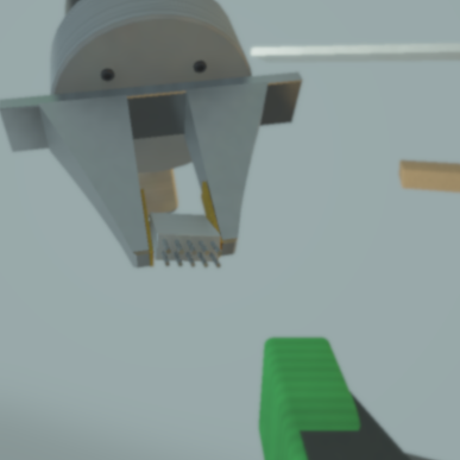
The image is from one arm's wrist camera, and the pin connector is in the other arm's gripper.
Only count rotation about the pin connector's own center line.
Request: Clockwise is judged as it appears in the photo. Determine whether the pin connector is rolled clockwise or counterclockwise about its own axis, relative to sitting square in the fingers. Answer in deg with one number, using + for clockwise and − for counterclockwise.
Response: +10.0
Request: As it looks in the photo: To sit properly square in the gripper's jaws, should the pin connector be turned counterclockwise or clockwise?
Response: Counterclockwise
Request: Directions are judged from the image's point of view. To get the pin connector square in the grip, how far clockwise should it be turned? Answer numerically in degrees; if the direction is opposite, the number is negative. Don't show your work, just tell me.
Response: -10.0
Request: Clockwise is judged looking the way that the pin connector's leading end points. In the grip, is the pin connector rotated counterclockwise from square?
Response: Yes
